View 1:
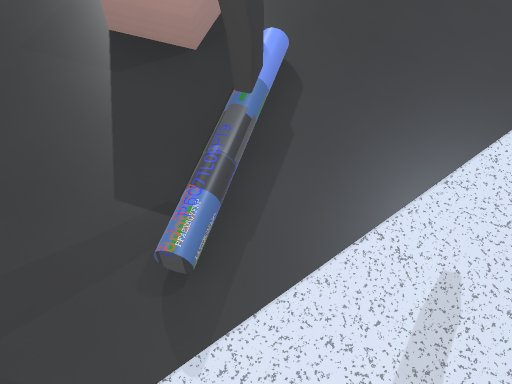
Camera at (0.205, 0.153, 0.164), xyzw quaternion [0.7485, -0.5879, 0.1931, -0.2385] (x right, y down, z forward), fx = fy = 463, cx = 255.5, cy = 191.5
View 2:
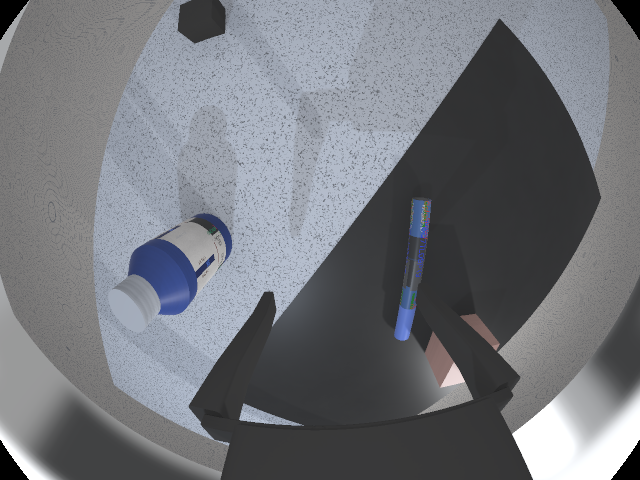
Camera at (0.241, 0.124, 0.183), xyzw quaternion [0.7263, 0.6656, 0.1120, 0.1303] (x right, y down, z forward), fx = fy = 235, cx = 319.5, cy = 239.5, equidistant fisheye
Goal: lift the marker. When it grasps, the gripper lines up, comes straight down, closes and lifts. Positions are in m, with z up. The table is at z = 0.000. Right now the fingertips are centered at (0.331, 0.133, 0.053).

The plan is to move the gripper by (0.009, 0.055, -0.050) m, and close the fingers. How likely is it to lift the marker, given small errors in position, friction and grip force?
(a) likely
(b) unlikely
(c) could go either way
a

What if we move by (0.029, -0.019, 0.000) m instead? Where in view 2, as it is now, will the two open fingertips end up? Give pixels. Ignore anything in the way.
(257, 333) and (387, 328)

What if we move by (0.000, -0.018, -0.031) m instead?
(260, 280) and (382, 275)
